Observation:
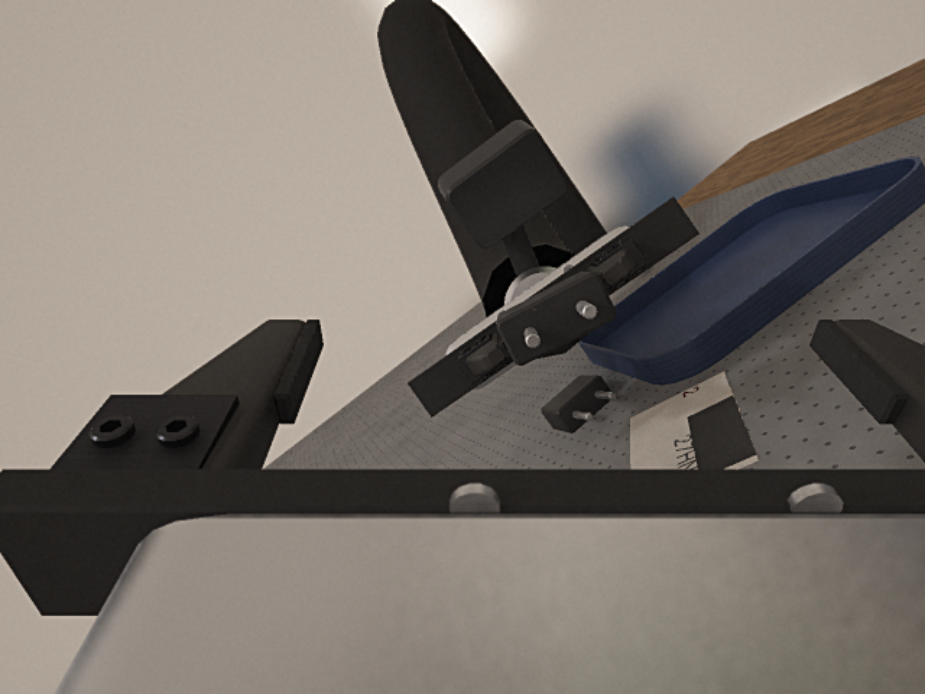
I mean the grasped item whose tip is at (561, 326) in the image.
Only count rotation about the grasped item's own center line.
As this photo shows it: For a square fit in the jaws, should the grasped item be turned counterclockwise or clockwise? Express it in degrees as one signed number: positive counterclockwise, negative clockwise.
+8
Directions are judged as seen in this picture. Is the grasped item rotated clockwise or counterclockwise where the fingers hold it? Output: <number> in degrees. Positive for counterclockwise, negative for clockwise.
-8
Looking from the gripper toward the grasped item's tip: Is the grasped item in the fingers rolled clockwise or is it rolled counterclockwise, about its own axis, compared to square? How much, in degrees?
Counterclockwise, 8°
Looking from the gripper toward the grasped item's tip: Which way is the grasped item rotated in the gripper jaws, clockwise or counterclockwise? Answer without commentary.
Counterclockwise
